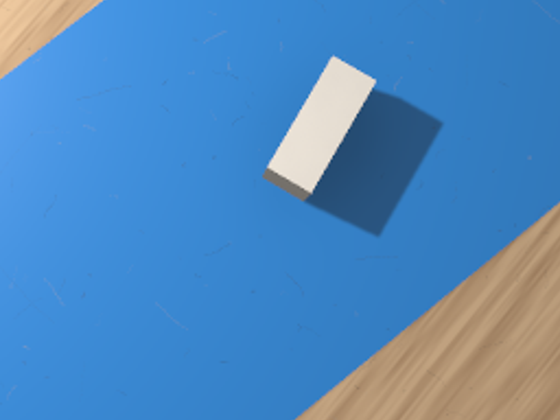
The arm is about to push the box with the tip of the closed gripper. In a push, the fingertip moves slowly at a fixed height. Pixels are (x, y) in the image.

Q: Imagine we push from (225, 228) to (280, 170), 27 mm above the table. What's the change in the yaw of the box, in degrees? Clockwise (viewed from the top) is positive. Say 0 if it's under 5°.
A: 0
